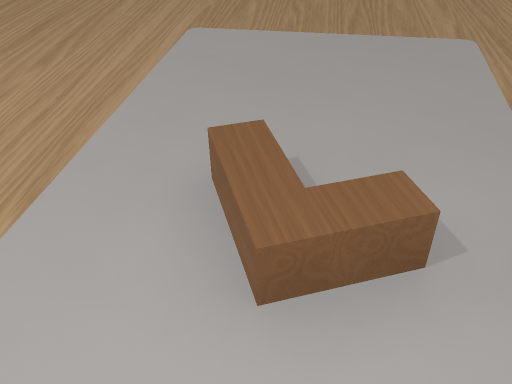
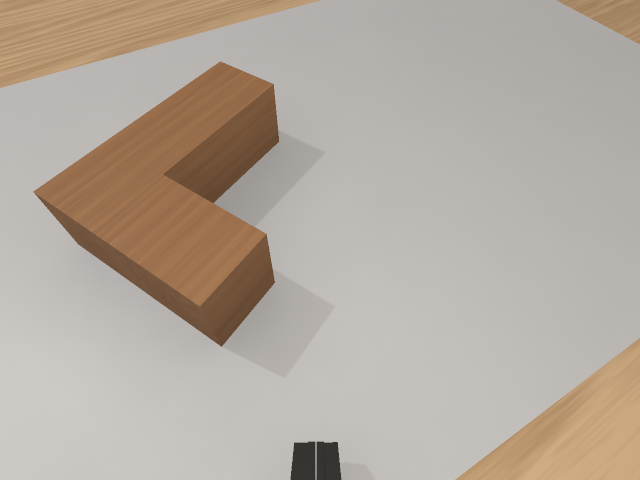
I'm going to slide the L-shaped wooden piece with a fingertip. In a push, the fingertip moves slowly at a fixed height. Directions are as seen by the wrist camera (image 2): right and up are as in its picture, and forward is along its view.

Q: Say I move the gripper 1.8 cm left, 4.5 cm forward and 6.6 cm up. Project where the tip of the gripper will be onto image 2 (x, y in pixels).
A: (269, 225)

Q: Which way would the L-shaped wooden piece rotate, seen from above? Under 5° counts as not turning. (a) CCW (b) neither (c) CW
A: a

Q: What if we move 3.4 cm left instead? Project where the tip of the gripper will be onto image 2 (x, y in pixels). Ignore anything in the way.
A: (190, 462)
